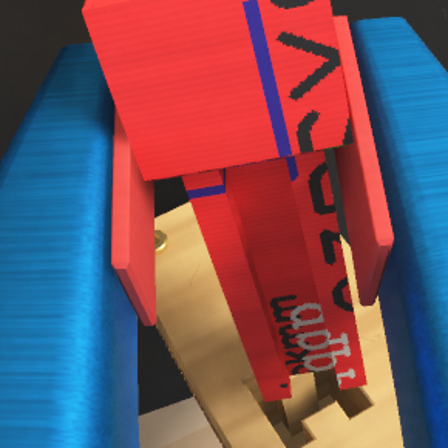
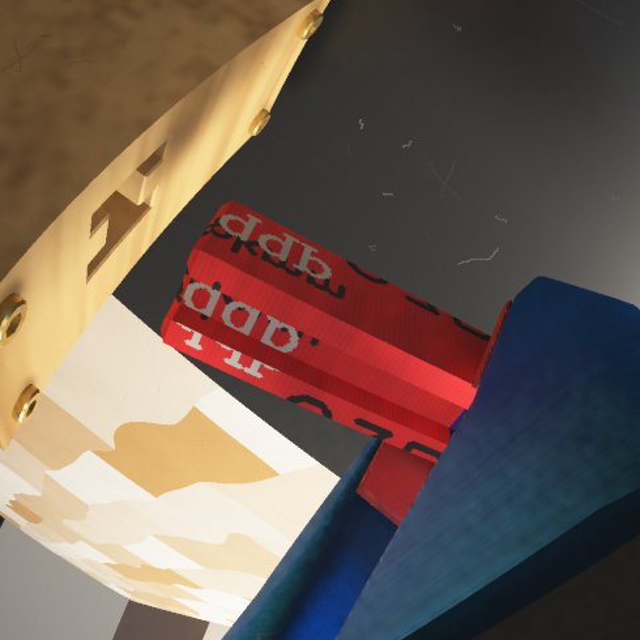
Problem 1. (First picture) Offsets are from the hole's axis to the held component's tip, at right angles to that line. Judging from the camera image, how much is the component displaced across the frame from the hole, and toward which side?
1.6 mm toward the right

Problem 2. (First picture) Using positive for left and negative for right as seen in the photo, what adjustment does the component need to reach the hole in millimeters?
+1.6 mm

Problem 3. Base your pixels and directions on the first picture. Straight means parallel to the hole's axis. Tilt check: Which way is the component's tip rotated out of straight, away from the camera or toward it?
The tip is rotated 8° toward the camera.

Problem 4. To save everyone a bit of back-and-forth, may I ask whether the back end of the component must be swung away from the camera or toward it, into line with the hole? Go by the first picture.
Toward

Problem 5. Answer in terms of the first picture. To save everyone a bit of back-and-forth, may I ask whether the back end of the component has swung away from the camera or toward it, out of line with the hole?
Away

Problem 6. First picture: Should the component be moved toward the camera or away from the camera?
toward the camera

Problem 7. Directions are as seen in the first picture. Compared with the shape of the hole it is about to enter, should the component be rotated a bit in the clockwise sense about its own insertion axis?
No

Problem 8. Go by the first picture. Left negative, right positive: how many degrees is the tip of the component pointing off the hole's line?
3°

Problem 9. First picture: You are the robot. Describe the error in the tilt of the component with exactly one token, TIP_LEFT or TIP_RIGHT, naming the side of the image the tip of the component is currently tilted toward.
TIP_RIGHT

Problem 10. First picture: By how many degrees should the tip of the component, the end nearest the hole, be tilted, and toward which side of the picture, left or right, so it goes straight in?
3° to the left
